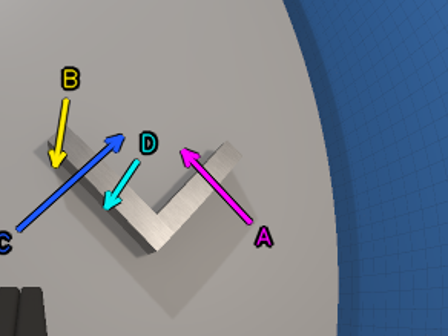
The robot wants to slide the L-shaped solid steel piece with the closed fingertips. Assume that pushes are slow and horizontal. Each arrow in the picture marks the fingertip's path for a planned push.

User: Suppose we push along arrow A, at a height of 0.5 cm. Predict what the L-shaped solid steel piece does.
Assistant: It slides, and turns counterclockwise by about 30° (seen from above).
